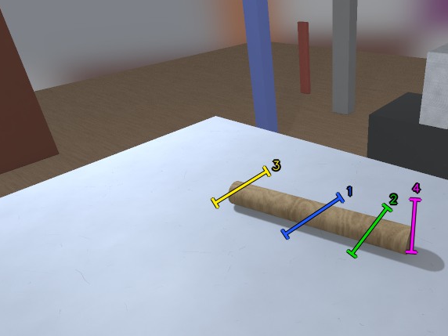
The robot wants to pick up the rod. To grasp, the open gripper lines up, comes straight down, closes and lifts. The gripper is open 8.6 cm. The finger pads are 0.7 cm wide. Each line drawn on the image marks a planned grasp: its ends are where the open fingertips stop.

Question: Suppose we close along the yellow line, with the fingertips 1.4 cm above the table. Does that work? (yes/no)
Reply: no
